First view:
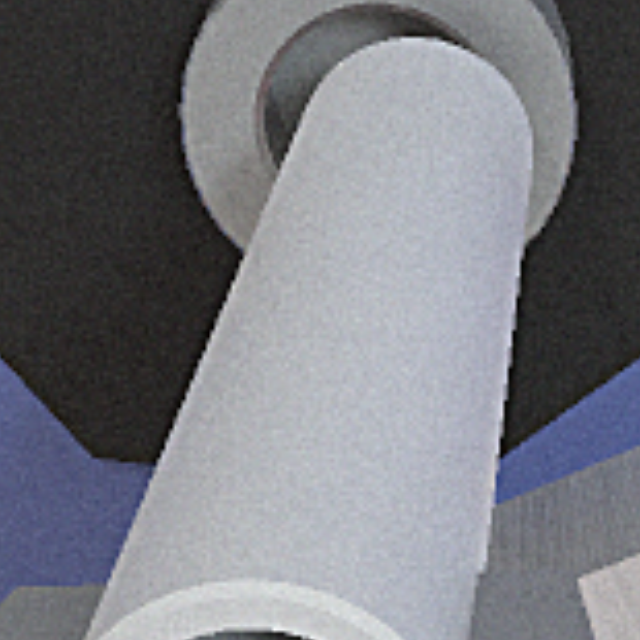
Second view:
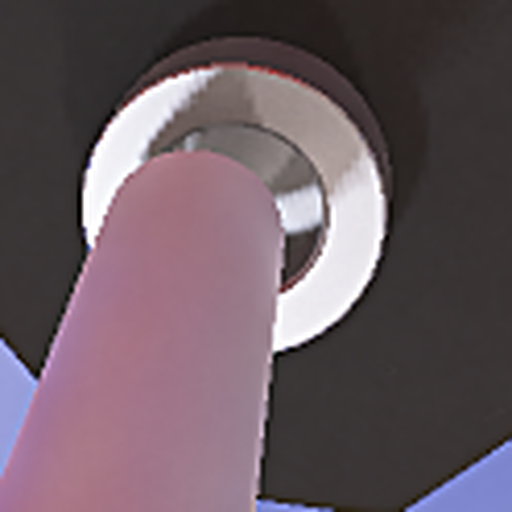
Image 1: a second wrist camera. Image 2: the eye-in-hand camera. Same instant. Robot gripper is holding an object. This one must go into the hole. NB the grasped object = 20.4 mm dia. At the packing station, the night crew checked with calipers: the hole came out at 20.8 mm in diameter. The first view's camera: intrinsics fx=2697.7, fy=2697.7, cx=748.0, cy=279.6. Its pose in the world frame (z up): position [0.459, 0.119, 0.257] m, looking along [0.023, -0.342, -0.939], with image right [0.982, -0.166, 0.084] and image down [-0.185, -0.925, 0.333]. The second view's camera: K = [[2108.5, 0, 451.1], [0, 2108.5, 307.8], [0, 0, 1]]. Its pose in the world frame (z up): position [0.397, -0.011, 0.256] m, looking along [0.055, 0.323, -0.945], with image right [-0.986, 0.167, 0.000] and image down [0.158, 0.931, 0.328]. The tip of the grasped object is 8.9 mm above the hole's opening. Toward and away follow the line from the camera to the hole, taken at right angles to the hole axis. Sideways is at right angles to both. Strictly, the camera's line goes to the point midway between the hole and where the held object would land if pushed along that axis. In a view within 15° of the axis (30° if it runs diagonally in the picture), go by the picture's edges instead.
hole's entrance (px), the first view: (379, 123)
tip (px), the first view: (416, 150)
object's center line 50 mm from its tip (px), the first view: (363, 353)
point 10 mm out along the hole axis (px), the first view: (374, 155)
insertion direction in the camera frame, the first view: [-0.08, -0.33, 0.94]
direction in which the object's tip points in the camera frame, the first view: [-0.04, -0.33, 0.94]
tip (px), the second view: (193, 237)
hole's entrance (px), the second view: (233, 214)
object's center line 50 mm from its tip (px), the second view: (153, 402)
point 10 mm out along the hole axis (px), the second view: (225, 239)
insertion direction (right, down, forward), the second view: [0.00, -0.33, 0.94]
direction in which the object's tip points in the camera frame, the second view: [-0.04, -0.33, 0.94]
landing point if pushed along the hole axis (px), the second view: (202, 214)
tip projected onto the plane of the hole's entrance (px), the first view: (419, 122)
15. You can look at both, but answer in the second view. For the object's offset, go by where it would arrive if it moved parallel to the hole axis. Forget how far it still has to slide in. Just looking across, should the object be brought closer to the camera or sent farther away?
closer
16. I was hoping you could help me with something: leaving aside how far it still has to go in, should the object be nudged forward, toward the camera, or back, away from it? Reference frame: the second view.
forward
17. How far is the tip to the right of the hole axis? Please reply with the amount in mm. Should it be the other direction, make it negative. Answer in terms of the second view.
-3
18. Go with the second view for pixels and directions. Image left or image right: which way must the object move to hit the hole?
Image right
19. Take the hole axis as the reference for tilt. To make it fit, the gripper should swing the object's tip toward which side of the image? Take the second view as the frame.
Right
